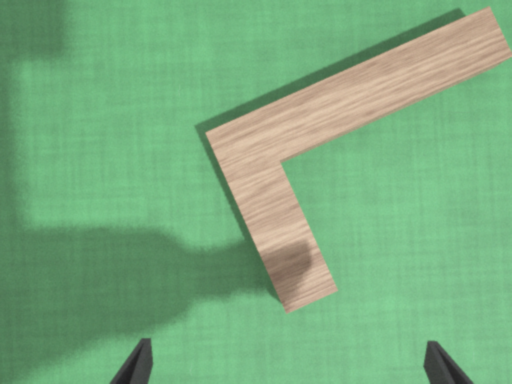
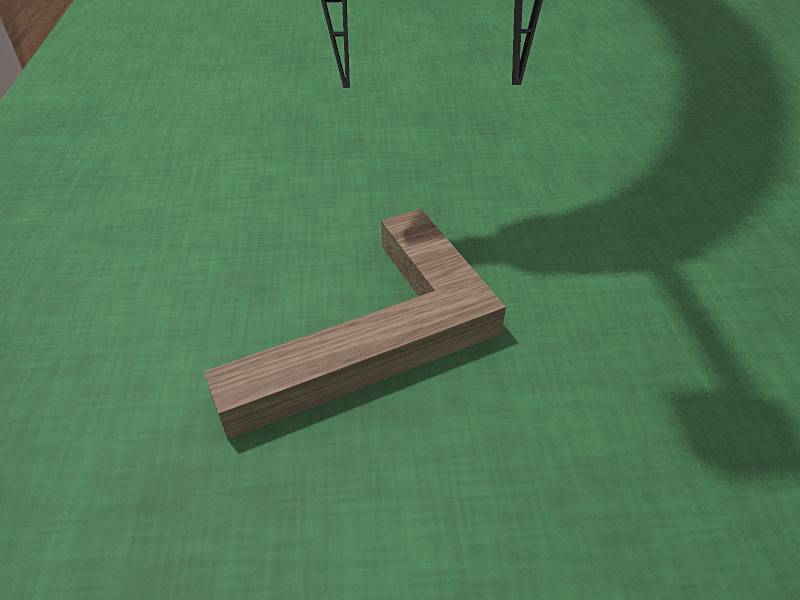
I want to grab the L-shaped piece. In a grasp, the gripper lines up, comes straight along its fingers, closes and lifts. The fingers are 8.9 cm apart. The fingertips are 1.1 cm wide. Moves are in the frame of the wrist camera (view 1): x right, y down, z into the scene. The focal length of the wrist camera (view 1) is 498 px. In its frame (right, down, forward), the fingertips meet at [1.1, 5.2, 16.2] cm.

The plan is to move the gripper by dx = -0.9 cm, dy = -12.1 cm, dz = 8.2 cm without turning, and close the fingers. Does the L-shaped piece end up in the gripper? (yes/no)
no

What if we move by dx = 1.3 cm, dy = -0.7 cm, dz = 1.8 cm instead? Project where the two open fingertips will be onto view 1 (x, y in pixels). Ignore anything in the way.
[198, 314] and [444, 317]

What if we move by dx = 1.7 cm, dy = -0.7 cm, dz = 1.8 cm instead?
[209, 315] and [455, 317]

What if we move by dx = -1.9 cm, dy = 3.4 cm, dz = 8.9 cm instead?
[150, 360] and [326, 362]
